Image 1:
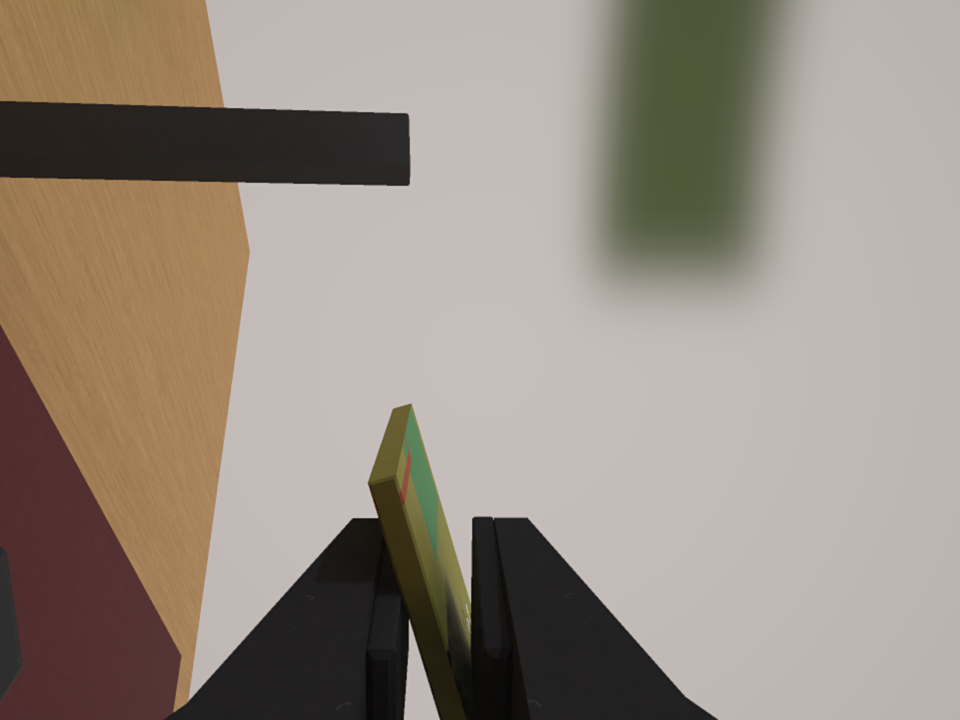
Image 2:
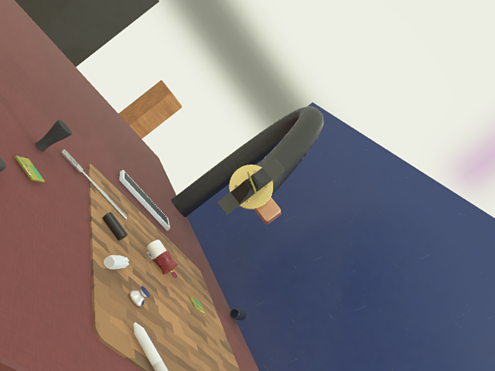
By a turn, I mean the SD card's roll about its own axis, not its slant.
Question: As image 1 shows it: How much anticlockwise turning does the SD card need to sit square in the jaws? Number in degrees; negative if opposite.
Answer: -16.3
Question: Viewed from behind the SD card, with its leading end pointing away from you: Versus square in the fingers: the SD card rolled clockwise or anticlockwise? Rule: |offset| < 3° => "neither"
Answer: anticlockwise
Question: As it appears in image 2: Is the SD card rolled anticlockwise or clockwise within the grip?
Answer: clockwise
